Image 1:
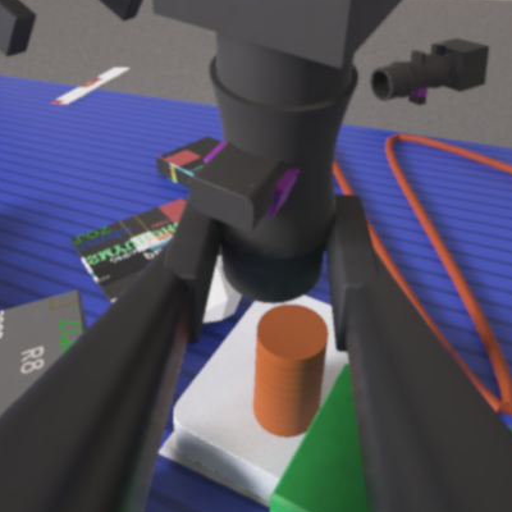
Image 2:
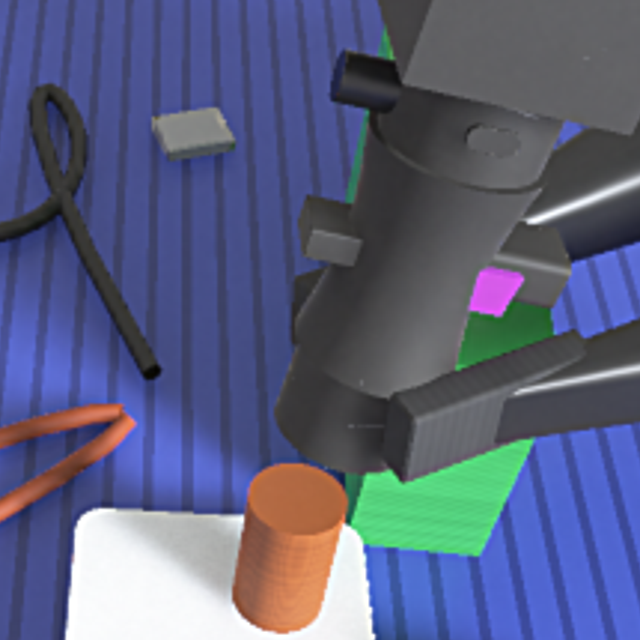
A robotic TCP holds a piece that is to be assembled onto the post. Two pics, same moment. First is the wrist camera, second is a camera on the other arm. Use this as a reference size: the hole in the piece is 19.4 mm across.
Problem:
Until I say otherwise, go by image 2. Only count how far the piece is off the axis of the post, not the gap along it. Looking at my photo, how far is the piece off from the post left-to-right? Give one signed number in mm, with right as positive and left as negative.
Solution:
+4.7 mm
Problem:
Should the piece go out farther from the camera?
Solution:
Yes
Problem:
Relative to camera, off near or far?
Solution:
Near
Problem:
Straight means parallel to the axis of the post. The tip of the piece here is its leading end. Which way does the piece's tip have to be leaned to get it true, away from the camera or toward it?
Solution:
Away
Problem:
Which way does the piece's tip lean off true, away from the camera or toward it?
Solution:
Toward
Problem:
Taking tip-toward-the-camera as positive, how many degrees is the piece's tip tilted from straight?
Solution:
6 degrees
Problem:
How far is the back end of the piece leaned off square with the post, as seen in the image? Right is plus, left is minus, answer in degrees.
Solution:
8°
